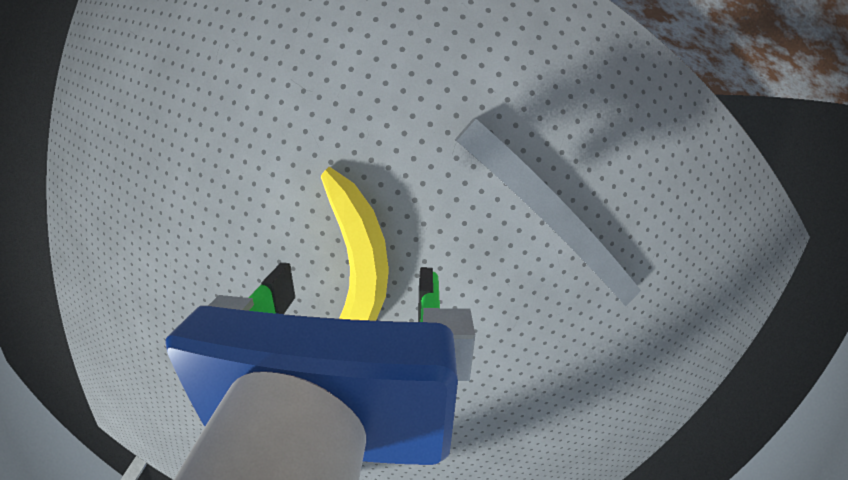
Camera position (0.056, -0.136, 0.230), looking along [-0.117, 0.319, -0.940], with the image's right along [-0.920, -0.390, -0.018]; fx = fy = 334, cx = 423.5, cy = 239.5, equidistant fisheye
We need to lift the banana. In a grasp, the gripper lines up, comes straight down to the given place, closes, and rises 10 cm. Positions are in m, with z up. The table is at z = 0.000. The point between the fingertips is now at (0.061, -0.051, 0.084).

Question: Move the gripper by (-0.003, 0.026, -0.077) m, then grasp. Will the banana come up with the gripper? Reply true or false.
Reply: true

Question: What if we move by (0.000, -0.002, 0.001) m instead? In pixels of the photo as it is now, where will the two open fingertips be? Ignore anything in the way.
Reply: (292, 277) and (420, 282)

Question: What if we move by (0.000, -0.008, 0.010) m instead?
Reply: (289, 277) and (425, 282)

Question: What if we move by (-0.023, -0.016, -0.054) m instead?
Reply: (362, 236) and (465, 238)

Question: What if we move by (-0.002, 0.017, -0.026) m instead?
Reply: (305, 285) and (412, 289)
